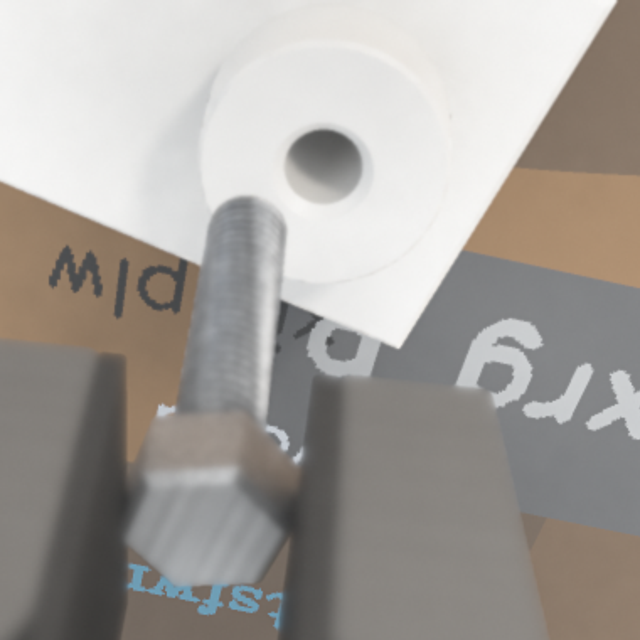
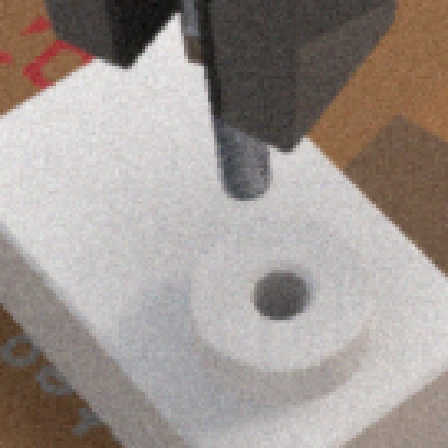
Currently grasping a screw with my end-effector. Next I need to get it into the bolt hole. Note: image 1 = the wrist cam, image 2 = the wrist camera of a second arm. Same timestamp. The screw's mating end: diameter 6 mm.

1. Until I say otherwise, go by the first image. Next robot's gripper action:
Swing the screw's back end 2° nearer to the camera, pivoting on its tip. Move the screw 5 mm to the right and 2 mm further from the camera. Then slide it straight in.
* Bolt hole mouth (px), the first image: [322, 173]
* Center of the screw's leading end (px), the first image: [248, 229]
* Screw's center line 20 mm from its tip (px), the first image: [223, 399]
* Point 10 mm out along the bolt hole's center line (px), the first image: [316, 234]
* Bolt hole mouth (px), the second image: [279, 290]
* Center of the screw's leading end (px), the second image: [246, 180]
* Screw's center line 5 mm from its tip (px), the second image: [243, 155]
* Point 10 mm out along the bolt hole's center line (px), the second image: [275, 239]
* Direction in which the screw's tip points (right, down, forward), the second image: [0.00, 0.66, 0.75]
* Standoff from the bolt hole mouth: 15 mm
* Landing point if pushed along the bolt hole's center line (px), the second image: [254, 256]
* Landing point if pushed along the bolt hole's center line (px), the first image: [263, 138]

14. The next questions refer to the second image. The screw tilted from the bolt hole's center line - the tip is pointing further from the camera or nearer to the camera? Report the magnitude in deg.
2° further

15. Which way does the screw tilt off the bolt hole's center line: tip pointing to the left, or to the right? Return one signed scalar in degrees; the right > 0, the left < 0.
1
